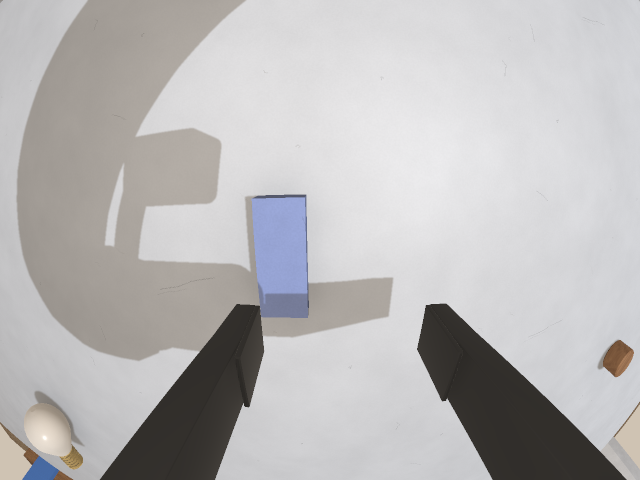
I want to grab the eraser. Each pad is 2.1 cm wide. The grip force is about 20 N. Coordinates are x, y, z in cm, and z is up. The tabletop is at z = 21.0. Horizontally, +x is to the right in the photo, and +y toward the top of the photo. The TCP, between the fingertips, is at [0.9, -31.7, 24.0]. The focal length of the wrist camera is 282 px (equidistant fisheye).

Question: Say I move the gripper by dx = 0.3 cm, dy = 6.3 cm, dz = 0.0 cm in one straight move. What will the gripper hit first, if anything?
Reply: Nothing

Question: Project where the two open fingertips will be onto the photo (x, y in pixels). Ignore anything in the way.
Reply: [259, 153] and [446, 159]

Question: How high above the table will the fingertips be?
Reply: 3.0 cm

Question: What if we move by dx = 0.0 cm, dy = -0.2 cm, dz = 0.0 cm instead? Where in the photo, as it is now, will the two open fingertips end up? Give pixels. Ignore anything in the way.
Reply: [262, 334] and [420, 333]

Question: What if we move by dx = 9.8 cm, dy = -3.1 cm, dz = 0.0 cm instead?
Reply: [479, 372] and [560, 352]

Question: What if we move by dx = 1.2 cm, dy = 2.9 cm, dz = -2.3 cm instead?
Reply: [296, 238] and [438, 239]
